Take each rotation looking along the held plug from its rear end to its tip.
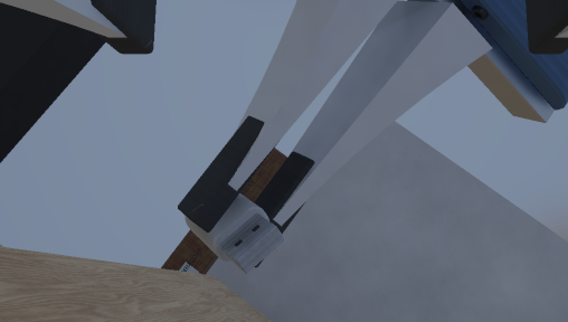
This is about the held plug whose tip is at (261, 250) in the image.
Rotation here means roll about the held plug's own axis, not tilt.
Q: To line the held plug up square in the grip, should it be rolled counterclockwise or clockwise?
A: Clockwise
